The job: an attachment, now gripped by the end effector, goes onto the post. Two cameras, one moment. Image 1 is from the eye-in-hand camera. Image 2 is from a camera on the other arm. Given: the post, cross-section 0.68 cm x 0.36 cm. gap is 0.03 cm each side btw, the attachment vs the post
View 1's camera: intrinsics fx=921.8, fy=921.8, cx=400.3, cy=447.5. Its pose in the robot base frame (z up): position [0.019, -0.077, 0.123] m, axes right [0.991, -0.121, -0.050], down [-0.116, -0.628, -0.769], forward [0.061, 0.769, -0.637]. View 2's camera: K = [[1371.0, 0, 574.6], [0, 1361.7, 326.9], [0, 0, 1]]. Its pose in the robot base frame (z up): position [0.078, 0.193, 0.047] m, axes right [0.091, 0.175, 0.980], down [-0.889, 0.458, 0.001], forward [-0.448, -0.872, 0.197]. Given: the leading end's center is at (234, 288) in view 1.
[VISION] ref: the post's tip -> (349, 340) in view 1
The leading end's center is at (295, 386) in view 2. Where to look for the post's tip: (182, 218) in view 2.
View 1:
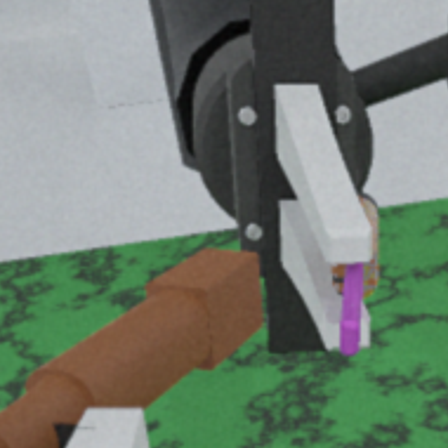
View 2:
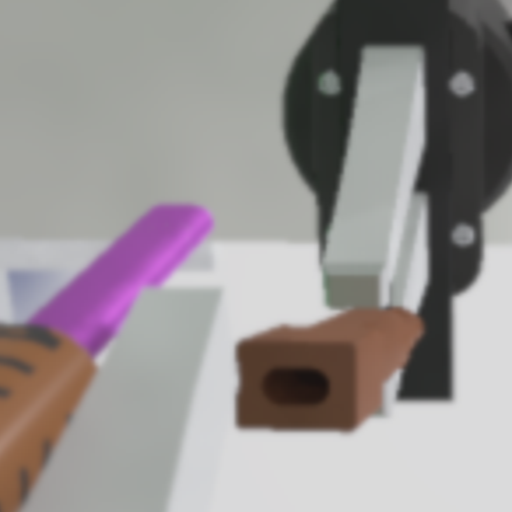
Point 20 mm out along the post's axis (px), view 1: (345, 385)
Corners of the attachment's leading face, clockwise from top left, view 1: (203, 247), (258, 252), (264, 327), (211, 322)
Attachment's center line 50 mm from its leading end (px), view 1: (62, 413)
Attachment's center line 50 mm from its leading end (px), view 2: (368, 342)
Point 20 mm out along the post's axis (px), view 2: (233, 167)
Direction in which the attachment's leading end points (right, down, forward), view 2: [-0.01, 0.09, -1.00]
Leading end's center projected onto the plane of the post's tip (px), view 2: (292, 392)
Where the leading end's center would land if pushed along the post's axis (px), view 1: (235, 285)
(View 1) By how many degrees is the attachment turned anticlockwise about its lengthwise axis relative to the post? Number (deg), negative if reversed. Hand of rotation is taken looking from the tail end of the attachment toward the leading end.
1
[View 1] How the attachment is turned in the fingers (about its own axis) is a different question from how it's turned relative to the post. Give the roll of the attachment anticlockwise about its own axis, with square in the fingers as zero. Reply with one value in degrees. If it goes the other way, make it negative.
0
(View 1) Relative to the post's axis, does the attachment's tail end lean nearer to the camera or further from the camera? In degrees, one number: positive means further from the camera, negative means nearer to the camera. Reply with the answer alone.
6
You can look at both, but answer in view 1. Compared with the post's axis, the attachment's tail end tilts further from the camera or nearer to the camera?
Further
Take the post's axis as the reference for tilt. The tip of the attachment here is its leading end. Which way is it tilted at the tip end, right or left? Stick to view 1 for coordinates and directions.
right
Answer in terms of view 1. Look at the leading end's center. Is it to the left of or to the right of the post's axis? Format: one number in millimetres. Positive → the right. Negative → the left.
-21.2
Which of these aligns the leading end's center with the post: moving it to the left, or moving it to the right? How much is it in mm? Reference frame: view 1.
Right, 21.2 mm
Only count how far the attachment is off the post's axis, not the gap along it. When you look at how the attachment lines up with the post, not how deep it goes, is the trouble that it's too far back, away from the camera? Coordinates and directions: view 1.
No
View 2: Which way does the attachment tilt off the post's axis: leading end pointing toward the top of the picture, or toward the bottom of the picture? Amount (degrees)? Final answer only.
Up, 17 deg
